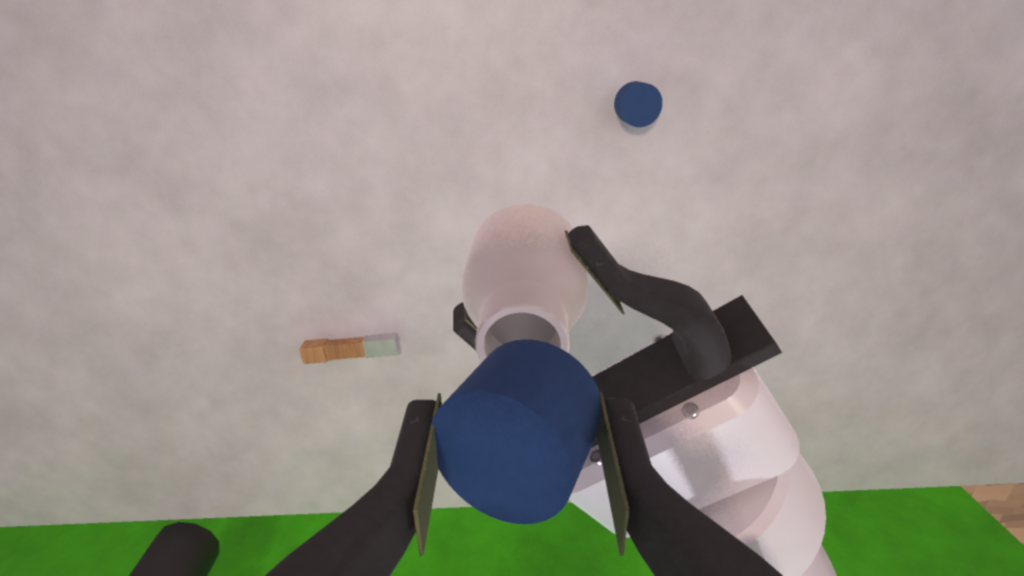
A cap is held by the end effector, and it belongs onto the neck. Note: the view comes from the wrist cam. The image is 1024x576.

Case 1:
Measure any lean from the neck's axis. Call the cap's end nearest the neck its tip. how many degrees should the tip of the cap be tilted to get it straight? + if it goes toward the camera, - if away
+4.6°
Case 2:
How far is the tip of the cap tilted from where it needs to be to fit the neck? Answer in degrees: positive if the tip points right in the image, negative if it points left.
+20.7°
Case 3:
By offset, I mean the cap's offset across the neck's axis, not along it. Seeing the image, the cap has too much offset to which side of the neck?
The right
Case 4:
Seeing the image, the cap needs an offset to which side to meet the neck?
The left
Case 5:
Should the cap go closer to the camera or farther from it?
Closer
